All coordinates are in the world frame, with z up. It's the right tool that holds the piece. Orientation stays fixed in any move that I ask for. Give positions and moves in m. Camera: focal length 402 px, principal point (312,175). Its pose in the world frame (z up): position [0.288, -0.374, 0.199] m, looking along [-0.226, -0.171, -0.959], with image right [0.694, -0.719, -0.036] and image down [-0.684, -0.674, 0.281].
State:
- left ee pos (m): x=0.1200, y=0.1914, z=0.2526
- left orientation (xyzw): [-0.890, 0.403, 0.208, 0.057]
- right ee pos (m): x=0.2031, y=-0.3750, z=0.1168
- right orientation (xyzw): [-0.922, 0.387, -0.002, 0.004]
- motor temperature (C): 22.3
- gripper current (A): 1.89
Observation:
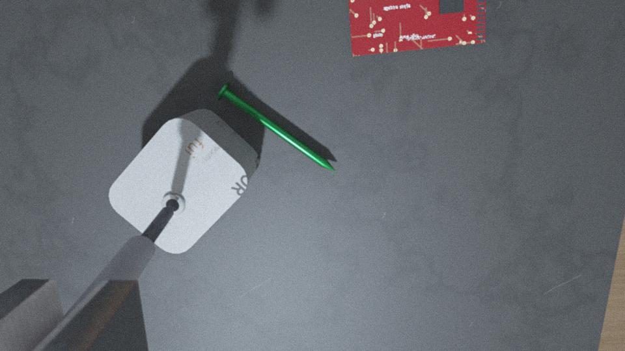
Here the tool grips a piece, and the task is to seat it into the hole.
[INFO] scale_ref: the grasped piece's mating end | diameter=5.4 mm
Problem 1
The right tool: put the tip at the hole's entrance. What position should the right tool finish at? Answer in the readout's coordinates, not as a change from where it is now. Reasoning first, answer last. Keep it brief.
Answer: Now at x=0.2031, y=-0.3750, z=0.1168
Move by x=0.0001, y=0.0001, z=-0.0002
x: 0.2031 + 0.0001 = 0.2032
y: -0.3750 + 0.0001 = -0.3749
z: 0.1168 - 0.0002 = 0.1166
So: x=0.2032, y=-0.3749, z=0.1166
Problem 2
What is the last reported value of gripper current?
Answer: 1.89 A
